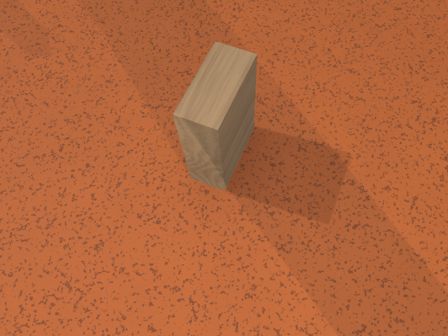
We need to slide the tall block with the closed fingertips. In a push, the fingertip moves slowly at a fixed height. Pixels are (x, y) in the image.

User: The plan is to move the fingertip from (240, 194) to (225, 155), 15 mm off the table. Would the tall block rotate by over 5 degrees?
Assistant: Yes
